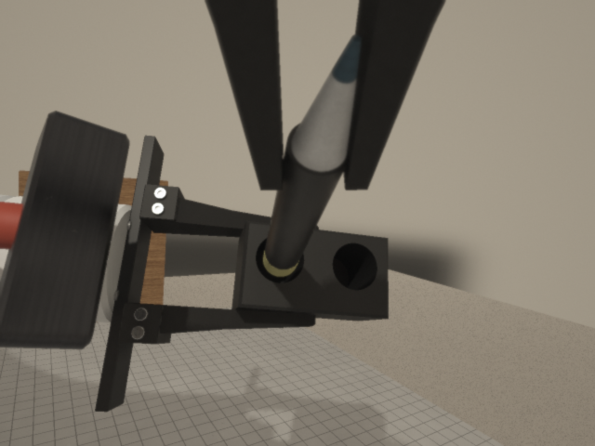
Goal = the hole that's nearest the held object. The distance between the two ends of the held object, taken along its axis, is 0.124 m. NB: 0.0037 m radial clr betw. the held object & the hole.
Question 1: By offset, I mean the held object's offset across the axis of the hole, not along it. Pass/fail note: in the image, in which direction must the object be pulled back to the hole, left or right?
Right

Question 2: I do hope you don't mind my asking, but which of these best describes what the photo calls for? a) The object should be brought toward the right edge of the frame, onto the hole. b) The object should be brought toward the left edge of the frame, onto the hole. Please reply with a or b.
a

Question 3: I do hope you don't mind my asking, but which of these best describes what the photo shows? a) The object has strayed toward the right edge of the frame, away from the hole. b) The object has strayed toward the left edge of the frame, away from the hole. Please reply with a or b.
b

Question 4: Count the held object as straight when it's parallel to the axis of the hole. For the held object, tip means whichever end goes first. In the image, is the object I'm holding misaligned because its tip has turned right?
Yes

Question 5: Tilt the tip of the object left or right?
Left

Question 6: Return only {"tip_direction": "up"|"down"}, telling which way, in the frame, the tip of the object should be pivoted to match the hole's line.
{"tip_direction": "up"}

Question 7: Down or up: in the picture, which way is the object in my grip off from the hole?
down

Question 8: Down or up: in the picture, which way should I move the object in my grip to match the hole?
up
